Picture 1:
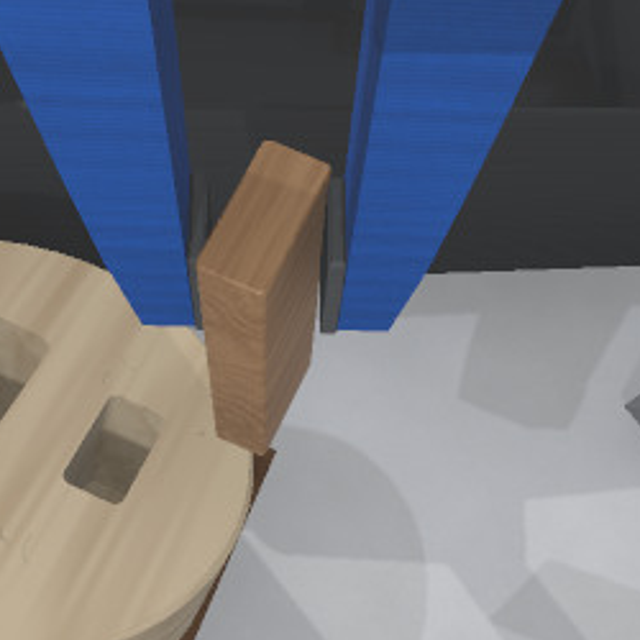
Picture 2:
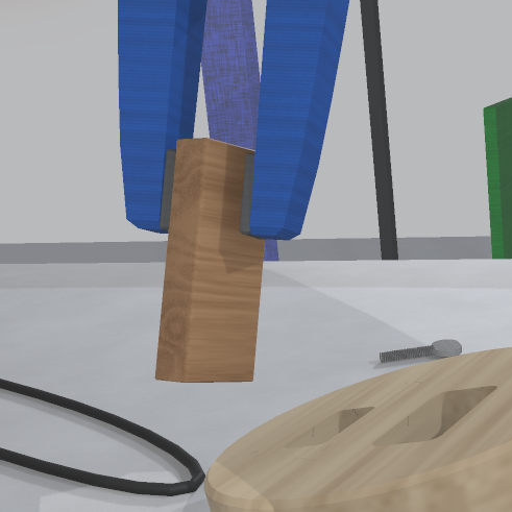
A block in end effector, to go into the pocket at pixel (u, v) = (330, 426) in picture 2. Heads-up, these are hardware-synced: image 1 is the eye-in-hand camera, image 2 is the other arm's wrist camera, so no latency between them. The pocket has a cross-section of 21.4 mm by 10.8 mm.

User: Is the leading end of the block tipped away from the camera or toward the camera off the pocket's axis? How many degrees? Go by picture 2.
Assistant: Toward, 7°
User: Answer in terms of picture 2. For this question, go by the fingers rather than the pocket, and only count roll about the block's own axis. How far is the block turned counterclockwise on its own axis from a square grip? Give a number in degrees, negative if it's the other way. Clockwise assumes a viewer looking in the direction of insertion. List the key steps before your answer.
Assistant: Across its leading end, its midline runs from (189, 379) to (221, 382)
Square in the fingers, that would run from (184, 379) to (226, 382)
So it's rolled about 24° clockwise
Final answer: -24
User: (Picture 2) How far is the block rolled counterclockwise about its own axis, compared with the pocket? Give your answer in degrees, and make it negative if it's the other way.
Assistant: -4
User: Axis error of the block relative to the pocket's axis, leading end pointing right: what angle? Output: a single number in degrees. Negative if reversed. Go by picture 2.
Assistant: -20
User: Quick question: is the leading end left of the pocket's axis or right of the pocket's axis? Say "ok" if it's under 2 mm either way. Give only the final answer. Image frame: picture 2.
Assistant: Left
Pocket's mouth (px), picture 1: (115, 447)
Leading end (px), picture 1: (264, 397)
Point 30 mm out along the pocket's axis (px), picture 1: (149, 331)
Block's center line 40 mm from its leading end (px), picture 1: (264, 257)
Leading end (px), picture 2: (205, 380)
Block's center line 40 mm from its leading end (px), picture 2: (222, 188)
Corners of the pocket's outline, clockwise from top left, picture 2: (279, 449), (337, 410), (378, 405), (323, 444)
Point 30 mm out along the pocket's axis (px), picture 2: (291, 289)
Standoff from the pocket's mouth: 16.3 mm
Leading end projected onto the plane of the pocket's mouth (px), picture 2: (227, 454)
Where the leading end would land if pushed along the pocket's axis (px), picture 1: (237, 452)
